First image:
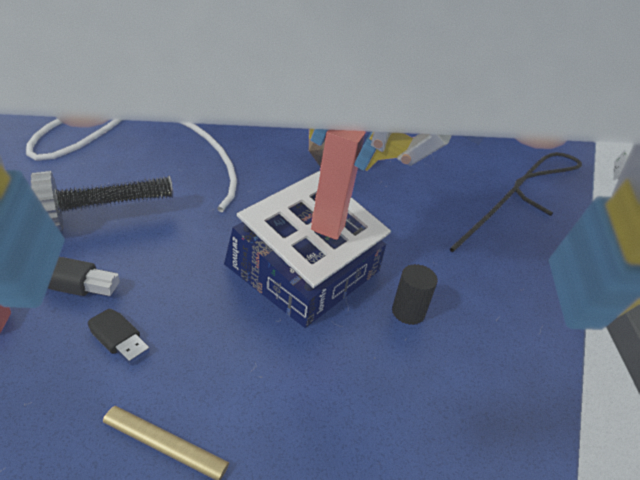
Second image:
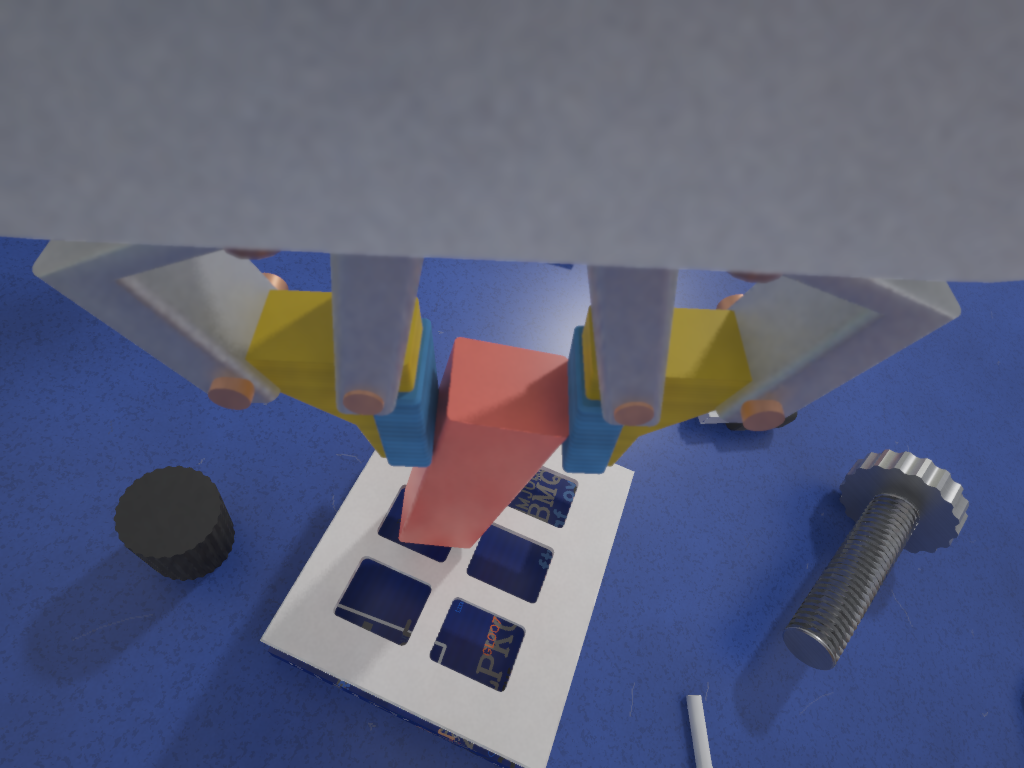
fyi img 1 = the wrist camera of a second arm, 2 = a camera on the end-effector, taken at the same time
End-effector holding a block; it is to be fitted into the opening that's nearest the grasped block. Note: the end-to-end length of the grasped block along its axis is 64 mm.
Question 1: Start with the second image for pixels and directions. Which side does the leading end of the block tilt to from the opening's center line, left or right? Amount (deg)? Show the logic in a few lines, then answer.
Leading end at [438, 516]
50 mm back along its center line: [488, 427]
If it were straight, that would be at [444, 408]
The difference has a component of 44.0 px right
At about 6.41 px/mm, that's 44.0 / 6.41 = 6.9 mm
Its back end leans asin(6.9 / 50) = 8° that way, so its leading end points left
So: 8° left

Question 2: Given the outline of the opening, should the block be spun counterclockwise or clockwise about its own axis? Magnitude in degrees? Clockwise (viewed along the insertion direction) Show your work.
Across its leading end, its midline runs from [401, 512] to [473, 521]
Matched to the opening, that would run from [405, 500] to [470, 533]
So it's rolled about 20° counterclockwise
So: 20° clockwise

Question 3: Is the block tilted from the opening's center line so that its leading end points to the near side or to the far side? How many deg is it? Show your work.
Leading end at [438, 516]
50 mm back along its center line: [488, 427]
If it were straight, that would be at [444, 408]
The difference has a component of 16.9 px to the near side
At about 5.62 px/mm, that's 16.9 / 5.62 = 3.0 mm
Its back end leans asin(3.0 / 50) = 3° that way, so its leading end points to the far side
So: 3° to the far side

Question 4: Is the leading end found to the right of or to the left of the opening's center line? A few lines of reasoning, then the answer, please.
Leading end at [438, 516], opening at [422, 522]
Gap along the axis ≈ 4.2 mm
Pushed straight in, it lands at [438, 523]
Its miss has a component of 15.4 px right
Scale that way ≈ 4.29 px/mm
Offset = 15.4 / 4.29 = 3.6 mm
So: right
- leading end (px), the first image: [327, 228]
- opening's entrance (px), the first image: [331, 235]
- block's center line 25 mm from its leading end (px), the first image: [334, 193]
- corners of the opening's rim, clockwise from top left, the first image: [312, 231], [328, 221], [349, 240], [334, 250]
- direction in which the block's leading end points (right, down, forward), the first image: [-0.14, 0.74, 0.66]
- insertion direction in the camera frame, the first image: [-0.25, 0.65, 0.72]
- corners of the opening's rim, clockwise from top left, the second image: [403, 482], [468, 511], [443, 564], [374, 533]
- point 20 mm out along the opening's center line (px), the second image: [422, 490]
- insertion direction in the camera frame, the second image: [-0.13, 0.53, 0.84]
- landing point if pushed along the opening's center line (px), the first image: [325, 233]
